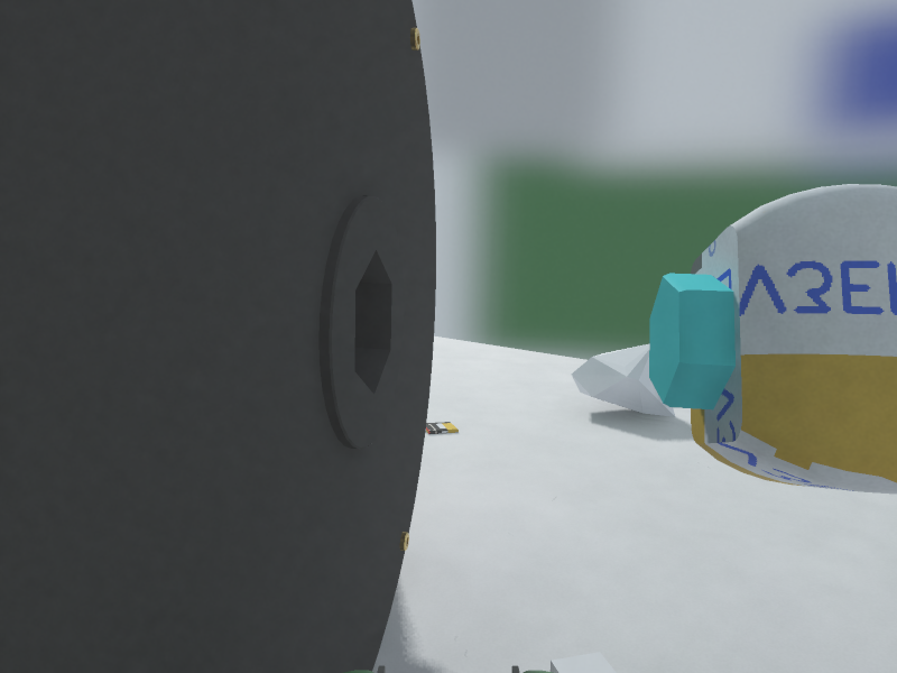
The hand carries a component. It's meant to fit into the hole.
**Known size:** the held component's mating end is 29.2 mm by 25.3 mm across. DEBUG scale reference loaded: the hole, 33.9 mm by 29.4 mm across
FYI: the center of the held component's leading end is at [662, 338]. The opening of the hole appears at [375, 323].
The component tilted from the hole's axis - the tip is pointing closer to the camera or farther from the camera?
closer
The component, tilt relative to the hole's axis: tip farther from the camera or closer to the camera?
closer
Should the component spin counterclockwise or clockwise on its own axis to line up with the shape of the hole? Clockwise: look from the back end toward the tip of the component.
counterclockwise
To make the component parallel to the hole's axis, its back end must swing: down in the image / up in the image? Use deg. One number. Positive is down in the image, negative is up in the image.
0
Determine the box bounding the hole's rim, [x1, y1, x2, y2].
[354, 254, 391, 392]
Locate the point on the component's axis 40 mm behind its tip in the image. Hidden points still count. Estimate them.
[861, 347]
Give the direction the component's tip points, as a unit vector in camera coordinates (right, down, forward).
[-0.99, -0.05, 0.10]
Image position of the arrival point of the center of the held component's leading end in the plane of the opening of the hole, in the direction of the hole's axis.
[374, 323]
